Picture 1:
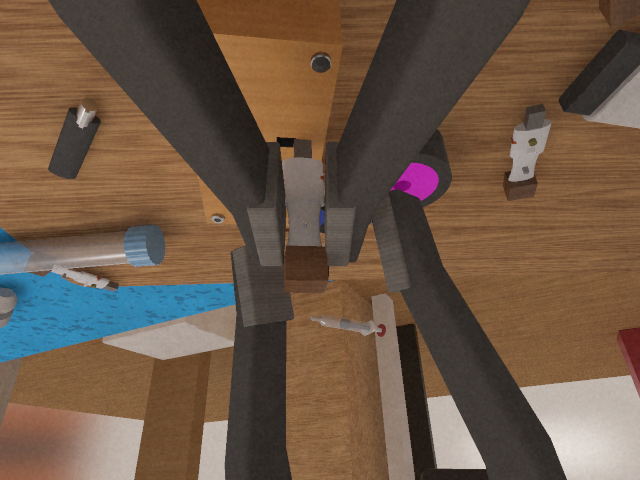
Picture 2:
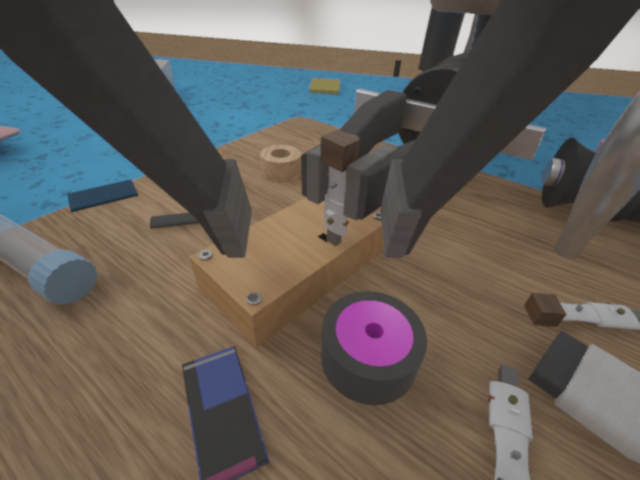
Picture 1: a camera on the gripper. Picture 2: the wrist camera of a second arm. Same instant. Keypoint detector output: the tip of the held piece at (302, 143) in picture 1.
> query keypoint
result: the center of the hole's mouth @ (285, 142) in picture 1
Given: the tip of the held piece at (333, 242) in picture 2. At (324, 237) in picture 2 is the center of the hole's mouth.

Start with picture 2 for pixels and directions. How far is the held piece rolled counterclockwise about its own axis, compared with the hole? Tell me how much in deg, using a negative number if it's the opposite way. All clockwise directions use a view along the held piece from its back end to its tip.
0
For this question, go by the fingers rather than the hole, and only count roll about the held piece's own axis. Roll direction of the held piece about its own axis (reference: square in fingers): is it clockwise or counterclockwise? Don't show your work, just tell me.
clockwise
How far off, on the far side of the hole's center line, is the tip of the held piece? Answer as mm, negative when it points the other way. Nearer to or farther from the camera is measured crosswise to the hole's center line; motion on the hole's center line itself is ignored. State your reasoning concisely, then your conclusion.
Picture 2: tip at (333, 242), hole at (324, 237)
Picture 1: tip at (302, 143), hole at (285, 142)
Let g be the gap along the axis, d the offset away from picture 2's camera, and s the offset to the right in picture 2
s ≈ 4.7 mm
In picture 2 it looks -2.0 mm out along the axis: 0.78 g + 0.63 d - 0.01 s = -2.0
In picture 1 it looks 0.1 mm out along the axis: 0.73 g - 0.54 d - 0.42 s = 0.1
Solving: g = 0.3 mm, d = -3.5 mm
Answer: -3.5
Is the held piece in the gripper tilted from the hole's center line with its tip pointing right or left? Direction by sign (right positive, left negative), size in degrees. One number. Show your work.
Tip at (333, 242)
50 mm back along its center line: (339, 148)
If it were straight, that would be at (341, 147)
The difference has a component of 1.5 px left
At about 2.49 px/mm, that's 1.5 / 2.49 = 0.6 mm
Its back end leans asin(0.6 / 50) = 1° that way, so its tip points right
Answer: 1
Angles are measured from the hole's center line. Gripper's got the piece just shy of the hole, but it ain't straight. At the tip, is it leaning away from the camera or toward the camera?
Away
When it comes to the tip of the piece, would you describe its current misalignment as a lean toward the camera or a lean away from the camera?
Away
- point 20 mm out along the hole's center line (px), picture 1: (285, 187)
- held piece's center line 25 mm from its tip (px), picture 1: (303, 202)
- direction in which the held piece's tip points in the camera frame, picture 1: [-0.04, -0.88, 0.47]
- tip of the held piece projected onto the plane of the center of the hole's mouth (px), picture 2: (333, 242)
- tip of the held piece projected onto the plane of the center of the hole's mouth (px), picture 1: (302, 142)
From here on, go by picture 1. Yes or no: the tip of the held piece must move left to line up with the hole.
yes
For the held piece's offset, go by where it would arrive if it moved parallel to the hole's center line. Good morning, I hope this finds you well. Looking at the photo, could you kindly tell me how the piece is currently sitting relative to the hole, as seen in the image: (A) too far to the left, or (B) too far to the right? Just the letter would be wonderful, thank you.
B
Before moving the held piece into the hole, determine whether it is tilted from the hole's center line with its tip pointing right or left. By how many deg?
1° left
